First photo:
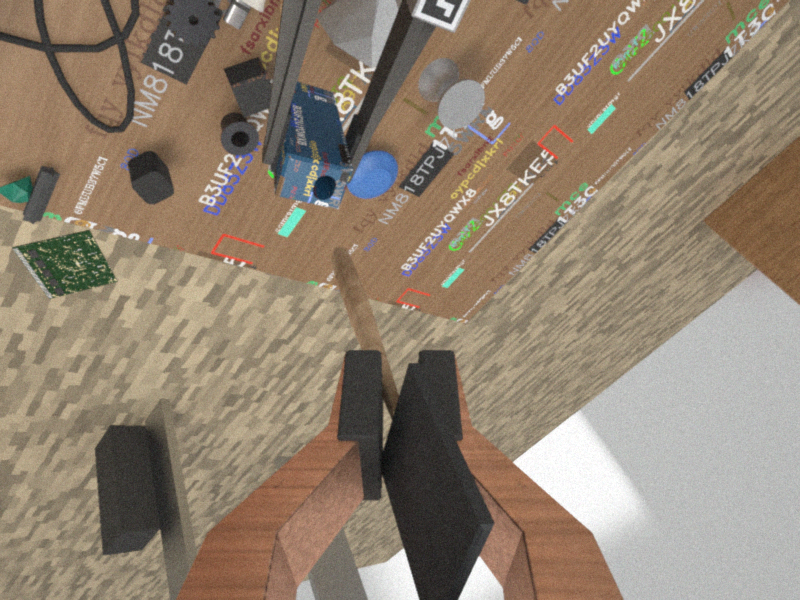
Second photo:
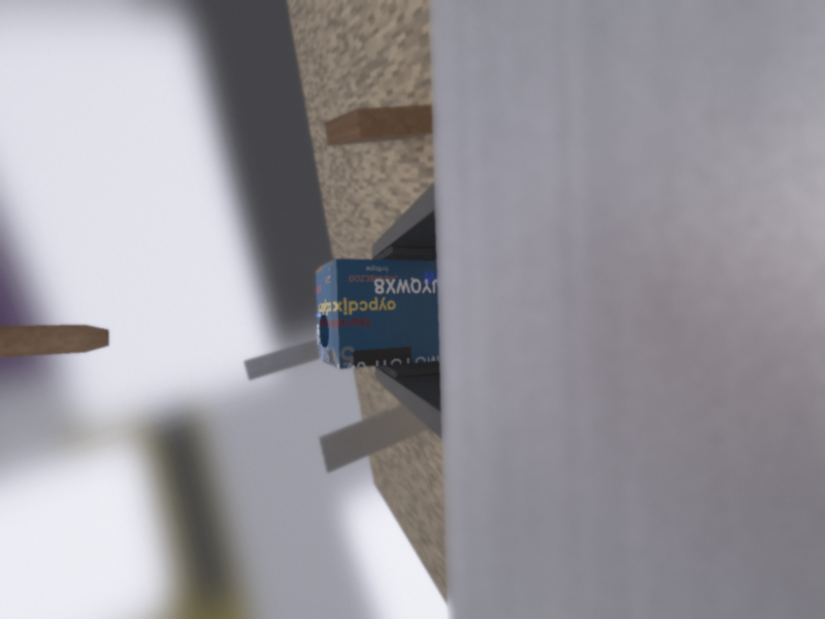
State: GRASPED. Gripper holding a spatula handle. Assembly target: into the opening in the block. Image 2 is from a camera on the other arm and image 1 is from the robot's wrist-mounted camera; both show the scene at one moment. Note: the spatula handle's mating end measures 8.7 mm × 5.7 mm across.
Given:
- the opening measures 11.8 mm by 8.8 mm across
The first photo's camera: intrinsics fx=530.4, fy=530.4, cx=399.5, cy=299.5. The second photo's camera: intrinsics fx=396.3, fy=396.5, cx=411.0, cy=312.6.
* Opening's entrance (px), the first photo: (324, 187)
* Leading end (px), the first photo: (338, 253)
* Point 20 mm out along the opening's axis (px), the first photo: (329, 216)
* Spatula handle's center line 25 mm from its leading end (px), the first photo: (351, 289)
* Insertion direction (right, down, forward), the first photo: [-0.20, -0.70, 0.69]
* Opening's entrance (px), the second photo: (323, 330)
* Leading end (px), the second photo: (109, 337)
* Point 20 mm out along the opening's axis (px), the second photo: (243, 334)
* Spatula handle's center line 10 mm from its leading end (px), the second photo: (45, 340)
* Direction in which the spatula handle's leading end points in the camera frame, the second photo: [0.79, -0.01, 0.61]
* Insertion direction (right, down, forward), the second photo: [0.91, -0.03, 0.42]
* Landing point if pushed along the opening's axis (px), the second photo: (326, 328)
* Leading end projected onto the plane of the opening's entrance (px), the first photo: (324, 180)
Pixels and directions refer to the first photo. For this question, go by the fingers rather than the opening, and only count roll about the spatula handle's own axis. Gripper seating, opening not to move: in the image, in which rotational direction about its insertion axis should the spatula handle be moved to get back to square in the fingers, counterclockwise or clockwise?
Counterclockwise
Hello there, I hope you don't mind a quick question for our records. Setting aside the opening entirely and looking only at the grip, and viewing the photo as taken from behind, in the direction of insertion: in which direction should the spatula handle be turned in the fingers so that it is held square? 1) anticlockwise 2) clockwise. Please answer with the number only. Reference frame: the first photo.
1
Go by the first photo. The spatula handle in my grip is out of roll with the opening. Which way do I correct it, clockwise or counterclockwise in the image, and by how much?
Clockwise, by 6°.
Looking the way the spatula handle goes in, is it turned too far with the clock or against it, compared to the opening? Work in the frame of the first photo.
Against it
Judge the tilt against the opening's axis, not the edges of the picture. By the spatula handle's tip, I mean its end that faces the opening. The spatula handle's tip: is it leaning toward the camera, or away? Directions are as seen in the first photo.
away
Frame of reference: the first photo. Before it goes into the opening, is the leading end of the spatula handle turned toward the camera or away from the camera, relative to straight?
away
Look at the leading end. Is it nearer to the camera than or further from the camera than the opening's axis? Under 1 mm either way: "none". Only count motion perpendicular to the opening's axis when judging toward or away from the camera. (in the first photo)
Nearer
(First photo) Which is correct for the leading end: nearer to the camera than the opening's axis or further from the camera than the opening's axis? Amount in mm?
Nearer, 3.4 mm
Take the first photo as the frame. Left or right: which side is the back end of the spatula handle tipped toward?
Right
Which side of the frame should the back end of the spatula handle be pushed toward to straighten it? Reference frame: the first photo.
Left
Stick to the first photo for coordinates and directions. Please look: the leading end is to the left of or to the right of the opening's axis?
Right
